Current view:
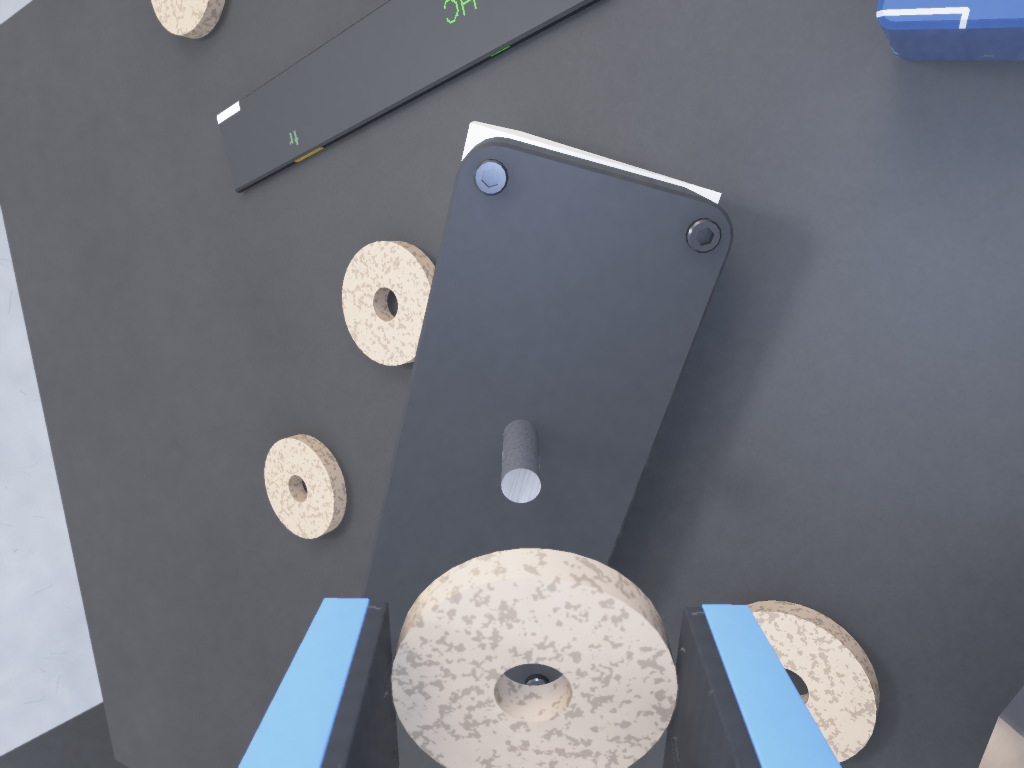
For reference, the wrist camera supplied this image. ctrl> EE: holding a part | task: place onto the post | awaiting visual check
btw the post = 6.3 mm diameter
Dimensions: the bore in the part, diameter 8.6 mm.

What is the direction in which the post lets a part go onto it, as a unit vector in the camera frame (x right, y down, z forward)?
[0.02, -0.38, 0.92]
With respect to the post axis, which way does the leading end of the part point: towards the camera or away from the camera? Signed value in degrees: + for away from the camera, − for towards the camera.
-1
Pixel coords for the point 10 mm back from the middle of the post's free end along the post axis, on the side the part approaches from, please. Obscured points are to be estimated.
[521, 520]
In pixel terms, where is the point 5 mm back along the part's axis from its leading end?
[533, 692]
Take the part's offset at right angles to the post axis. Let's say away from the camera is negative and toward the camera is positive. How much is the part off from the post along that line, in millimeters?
-2.9 mm
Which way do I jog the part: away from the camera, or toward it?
toward
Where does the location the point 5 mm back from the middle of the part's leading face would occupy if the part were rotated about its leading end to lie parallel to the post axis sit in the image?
[533, 691]
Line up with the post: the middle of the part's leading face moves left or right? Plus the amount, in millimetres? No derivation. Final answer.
left, 1.3 mm
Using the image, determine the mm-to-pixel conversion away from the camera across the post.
5.5
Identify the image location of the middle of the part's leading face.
[533, 657]
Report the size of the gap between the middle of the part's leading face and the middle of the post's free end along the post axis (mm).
34.0 mm
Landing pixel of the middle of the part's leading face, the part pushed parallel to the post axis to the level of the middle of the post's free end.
[529, 501]
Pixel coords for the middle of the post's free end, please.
[521, 485]
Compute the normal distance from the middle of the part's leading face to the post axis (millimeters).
3.1 mm
